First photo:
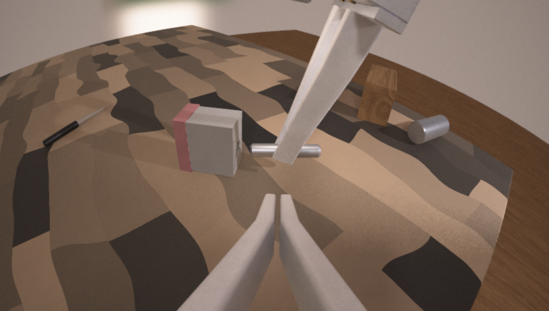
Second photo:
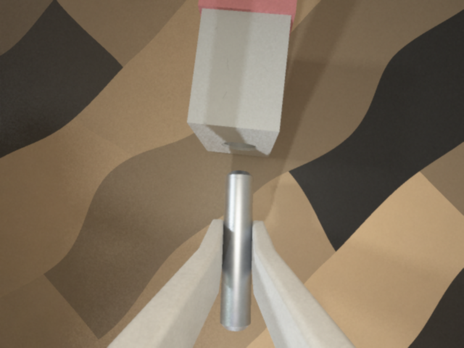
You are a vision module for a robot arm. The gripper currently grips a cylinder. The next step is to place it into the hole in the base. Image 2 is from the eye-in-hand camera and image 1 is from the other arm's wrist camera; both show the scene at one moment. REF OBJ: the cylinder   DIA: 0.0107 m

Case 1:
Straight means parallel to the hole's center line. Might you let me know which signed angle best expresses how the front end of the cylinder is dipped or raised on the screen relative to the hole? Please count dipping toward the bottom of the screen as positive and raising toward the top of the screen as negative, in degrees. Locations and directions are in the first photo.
+7.4°
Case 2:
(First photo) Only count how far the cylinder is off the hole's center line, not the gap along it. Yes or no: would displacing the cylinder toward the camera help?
Yes
